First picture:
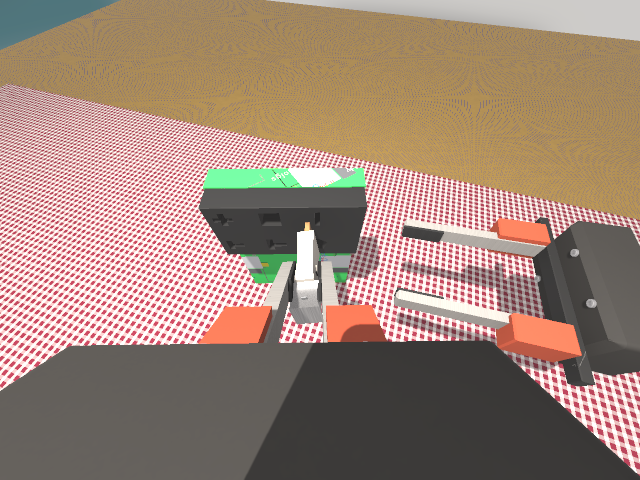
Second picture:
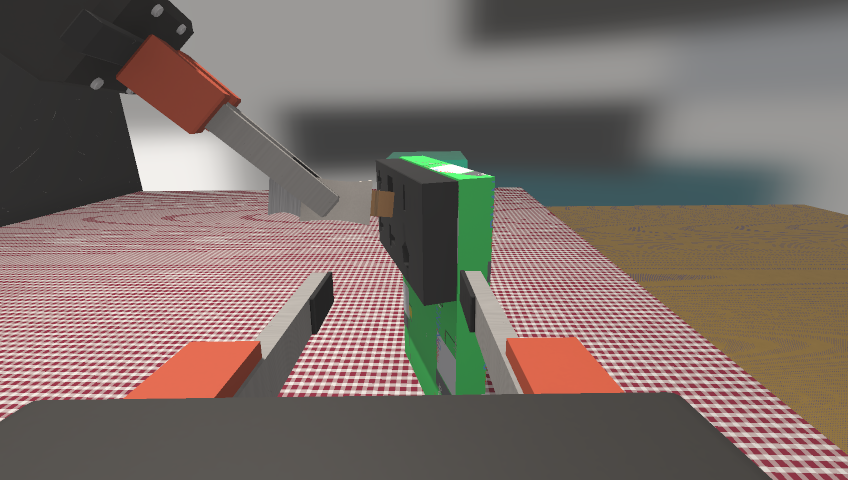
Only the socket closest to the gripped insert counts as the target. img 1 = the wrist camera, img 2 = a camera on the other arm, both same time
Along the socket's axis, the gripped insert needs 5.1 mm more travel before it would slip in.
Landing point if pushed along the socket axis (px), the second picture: x=401, y=203
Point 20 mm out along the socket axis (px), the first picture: x=317, y=243
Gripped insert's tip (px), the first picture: x=309, y=229

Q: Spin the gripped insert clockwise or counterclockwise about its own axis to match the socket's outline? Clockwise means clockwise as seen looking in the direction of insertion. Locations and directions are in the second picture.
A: Clockwise
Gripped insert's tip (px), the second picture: x=392, y=204
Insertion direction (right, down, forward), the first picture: [-0.01, -0.84, 0.54]
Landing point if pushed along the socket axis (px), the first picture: x=309, y=223
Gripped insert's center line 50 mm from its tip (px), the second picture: x=300, y=197
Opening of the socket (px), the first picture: x=317, y=219

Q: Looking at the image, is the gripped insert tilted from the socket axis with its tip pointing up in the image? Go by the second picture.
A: No

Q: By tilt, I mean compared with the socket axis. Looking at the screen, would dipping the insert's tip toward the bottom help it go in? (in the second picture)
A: No
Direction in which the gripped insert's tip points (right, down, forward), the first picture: [-0.01, -0.74, 0.67]
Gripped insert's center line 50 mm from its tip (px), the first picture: x=307, y=290

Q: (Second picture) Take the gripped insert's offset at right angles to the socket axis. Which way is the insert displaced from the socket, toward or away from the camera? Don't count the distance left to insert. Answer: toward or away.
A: away
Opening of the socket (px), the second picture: x=404, y=197
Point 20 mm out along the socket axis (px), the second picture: x=368, y=200

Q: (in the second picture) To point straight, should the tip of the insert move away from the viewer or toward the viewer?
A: toward
